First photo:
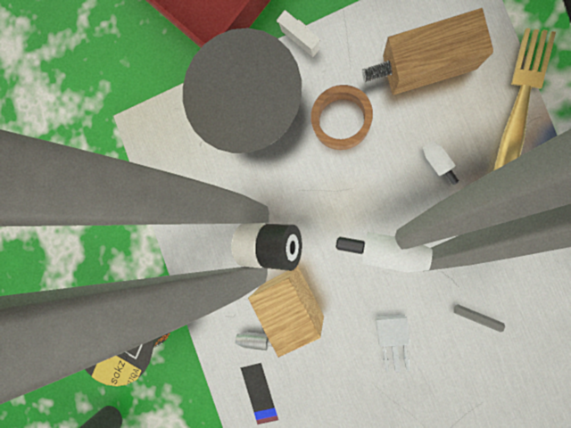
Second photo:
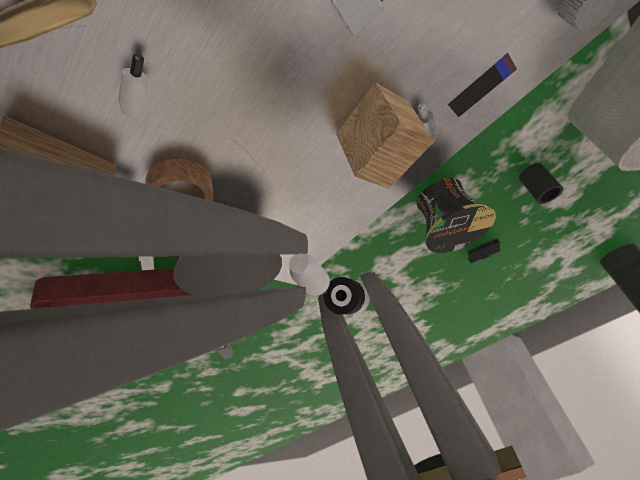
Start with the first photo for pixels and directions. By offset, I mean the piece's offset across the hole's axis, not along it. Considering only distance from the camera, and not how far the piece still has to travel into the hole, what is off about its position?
It is too far from the camera
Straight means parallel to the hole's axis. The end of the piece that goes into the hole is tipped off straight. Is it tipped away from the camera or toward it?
toward
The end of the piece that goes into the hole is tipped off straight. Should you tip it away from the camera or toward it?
away
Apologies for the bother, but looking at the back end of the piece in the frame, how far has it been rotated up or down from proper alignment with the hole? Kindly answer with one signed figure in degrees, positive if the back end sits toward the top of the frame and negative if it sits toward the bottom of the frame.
-7°
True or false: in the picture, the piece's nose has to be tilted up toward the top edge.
False
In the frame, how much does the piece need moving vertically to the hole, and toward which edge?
2.9 mm, toward the bottom edge
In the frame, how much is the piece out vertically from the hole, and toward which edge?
2.9 mm, toward the top edge
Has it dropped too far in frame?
No
